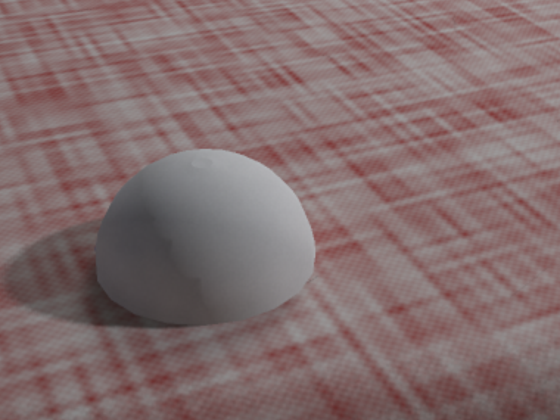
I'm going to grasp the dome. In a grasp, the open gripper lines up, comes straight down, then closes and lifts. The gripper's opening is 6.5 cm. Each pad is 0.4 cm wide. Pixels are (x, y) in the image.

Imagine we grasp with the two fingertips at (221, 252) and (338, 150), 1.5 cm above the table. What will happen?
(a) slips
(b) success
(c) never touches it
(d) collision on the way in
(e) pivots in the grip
d
